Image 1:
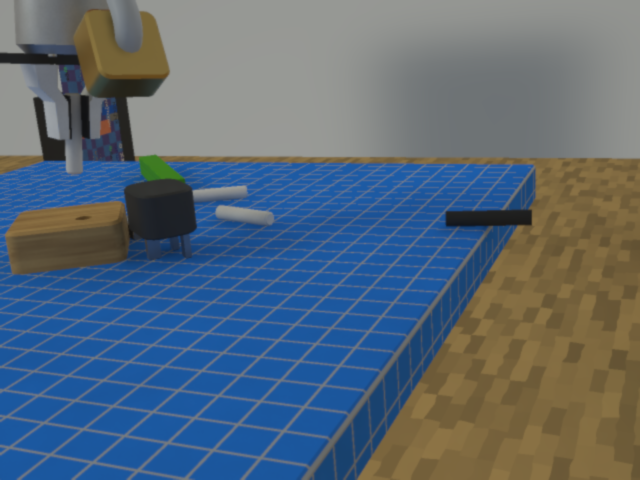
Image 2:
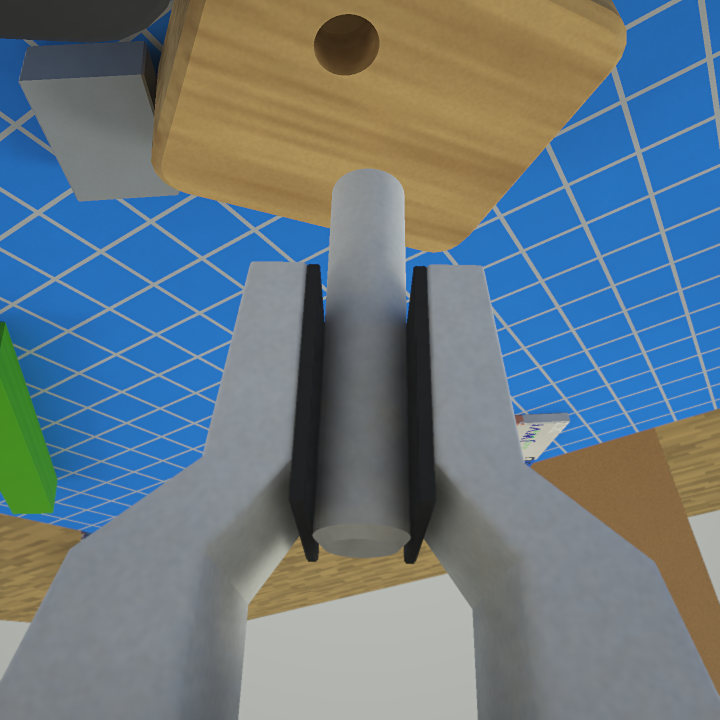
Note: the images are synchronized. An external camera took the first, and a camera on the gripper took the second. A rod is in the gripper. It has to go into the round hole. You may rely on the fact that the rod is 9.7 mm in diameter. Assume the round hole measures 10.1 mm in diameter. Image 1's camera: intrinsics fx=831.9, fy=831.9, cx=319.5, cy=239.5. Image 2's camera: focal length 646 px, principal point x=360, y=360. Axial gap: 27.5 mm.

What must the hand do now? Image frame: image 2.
Tilt the rod's tail end 7° right, pivoting on its tip. Shift the rod 2.9 mm toward the camera. Then guide it straight in.
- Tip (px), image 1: x=74, y=173
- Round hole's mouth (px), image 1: x=83, y=217
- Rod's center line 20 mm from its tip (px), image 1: x=73, y=140
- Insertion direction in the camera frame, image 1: [0.07, 0.96, 0.28]
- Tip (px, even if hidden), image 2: x=368, y=189
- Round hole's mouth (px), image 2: x=346, y=46
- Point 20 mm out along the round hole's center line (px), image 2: x=360, y=134
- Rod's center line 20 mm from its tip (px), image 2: x=365, y=311
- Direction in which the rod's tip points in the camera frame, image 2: [0.02, -0.86, 0.50]
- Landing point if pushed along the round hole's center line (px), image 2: x=348, y=62
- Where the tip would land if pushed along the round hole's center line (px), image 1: x=81, y=217
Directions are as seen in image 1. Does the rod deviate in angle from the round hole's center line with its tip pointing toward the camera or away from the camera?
Toward
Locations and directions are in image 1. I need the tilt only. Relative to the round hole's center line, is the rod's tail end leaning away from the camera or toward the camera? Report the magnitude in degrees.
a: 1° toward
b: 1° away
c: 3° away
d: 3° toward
c
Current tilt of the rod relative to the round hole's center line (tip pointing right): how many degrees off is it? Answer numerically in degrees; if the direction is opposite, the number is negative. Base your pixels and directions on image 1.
-7
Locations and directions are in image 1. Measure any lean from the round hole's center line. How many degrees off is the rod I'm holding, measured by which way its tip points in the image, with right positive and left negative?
-7°
